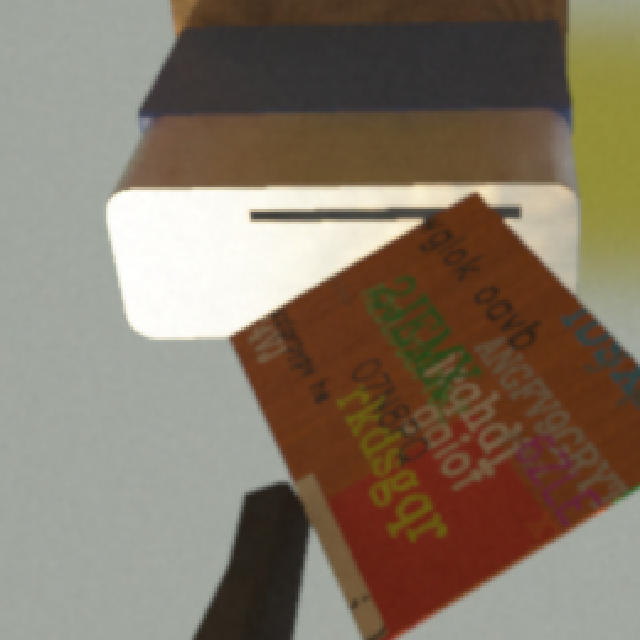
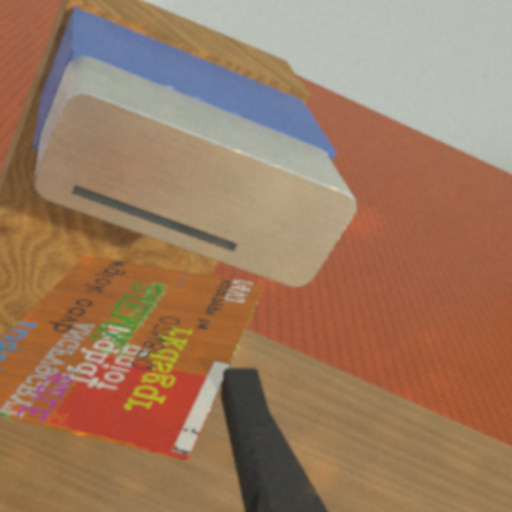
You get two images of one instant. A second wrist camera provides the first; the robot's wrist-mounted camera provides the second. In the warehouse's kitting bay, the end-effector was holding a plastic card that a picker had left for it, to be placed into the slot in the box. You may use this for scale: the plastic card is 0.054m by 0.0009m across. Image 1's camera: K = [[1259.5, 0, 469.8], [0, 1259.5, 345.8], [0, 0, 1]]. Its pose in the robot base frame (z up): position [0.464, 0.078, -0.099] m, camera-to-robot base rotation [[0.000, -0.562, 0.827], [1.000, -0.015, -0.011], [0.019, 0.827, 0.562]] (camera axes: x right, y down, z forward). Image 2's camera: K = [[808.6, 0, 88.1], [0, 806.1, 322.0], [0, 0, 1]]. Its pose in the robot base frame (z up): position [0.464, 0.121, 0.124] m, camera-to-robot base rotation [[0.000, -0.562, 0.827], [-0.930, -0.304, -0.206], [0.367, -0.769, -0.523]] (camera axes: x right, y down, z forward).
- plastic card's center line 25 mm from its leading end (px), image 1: [396, 327]
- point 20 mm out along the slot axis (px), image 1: [379, 263]
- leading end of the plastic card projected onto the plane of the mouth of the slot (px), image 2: [165, 231]
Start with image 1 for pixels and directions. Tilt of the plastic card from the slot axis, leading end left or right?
left
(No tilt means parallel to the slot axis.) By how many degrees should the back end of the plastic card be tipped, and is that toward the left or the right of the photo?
21°, toward the left.
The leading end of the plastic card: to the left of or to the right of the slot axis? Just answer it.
left
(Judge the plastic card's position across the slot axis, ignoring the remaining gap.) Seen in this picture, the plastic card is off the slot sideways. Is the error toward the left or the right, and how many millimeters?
Toward the left, 4.8 mm
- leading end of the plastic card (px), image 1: [353, 263]
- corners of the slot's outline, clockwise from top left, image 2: [74, 184], [238, 243], [233, 251], [71, 193]
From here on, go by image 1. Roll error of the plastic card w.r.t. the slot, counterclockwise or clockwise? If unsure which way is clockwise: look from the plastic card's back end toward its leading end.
counterclockwise
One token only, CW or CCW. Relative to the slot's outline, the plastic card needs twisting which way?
CW
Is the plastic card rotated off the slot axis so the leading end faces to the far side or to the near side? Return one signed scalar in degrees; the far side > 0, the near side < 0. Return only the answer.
6
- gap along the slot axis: 24.6 mm
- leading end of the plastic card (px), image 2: [171, 270]
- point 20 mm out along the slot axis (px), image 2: [161, 250]
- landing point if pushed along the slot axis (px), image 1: [362, 202]
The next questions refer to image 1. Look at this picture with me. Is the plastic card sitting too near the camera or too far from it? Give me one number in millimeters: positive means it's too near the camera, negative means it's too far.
+2.0 mm
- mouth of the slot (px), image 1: [385, 214]
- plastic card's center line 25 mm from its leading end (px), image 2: [146, 305]
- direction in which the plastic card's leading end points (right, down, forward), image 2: [0.35, -0.43, 0.83]
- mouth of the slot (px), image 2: [156, 219]
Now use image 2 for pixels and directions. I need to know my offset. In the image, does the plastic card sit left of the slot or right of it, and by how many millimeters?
Right of it, 2.2 mm
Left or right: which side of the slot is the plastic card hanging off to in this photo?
right
